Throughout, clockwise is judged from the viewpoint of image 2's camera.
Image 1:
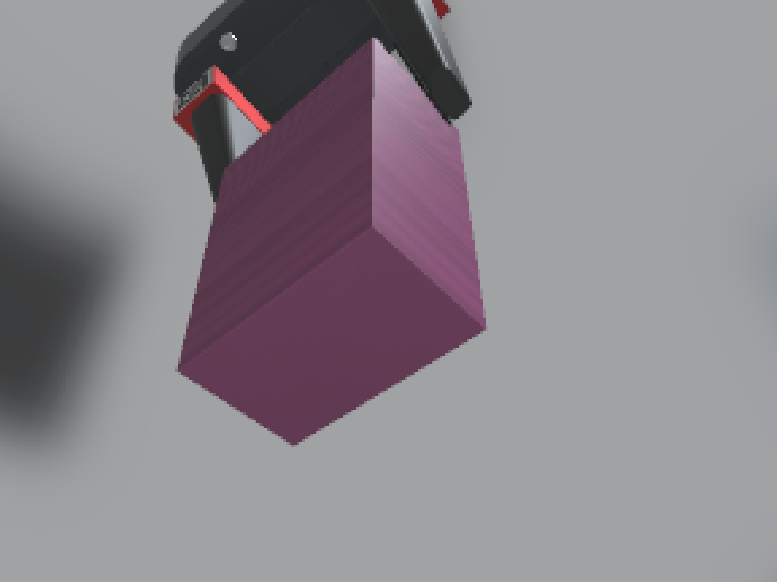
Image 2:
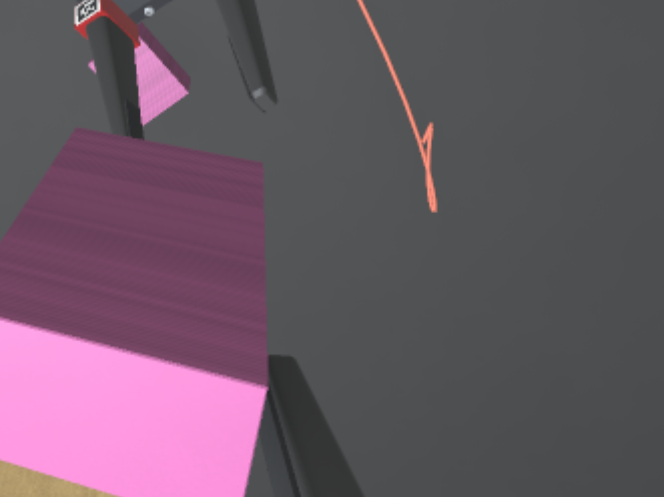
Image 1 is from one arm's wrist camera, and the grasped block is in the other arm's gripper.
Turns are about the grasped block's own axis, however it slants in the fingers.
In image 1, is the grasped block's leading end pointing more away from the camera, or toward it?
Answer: Toward

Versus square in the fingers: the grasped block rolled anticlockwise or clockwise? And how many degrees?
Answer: Clockwise, 5 degrees

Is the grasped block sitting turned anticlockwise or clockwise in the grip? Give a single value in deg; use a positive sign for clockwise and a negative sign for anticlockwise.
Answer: 5
